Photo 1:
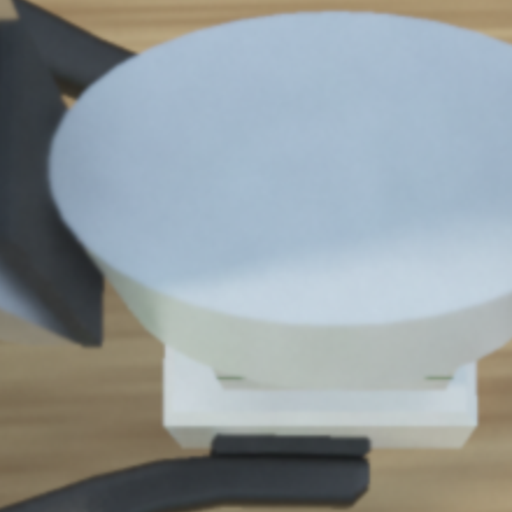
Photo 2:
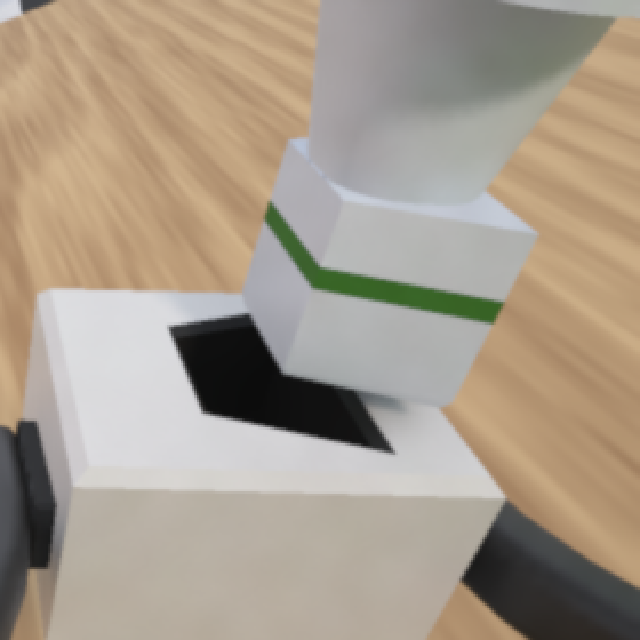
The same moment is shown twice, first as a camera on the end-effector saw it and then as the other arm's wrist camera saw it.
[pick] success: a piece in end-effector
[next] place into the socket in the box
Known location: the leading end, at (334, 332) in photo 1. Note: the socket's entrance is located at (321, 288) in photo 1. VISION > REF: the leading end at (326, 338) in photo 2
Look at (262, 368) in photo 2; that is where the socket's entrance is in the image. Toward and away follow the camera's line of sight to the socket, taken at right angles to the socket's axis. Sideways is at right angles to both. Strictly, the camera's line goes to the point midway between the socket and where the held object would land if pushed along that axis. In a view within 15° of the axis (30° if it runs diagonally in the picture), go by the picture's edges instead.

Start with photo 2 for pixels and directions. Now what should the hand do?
Move the piece 4.8 mm left and 3.9 mm toward the camera. Then push it straight in.
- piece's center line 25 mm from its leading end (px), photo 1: (334, 285)
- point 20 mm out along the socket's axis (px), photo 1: (319, 240)
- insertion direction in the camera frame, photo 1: [0.00, 0.14, 0.99]
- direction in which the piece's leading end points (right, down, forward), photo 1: [0.00, 0.11, 0.99]
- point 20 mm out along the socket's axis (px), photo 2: (326, 163)
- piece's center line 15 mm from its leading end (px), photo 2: (385, 186)
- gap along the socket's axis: 2.7 mm
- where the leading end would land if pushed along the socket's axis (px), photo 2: (317, 362)
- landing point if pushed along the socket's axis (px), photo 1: (334, 337)
